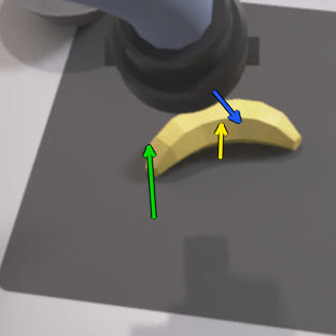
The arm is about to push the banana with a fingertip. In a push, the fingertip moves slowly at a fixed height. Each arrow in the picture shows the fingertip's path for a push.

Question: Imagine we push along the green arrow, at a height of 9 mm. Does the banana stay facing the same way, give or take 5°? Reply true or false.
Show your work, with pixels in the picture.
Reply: The push goes from (154, 217) to (148, 146).
In the picture, it goes mostly up.
The center of mass is at (219, 129).
The push's line passes left of the center of mass.
Pushing up, left of the center of mass, turns it clockwise.
Answer: false
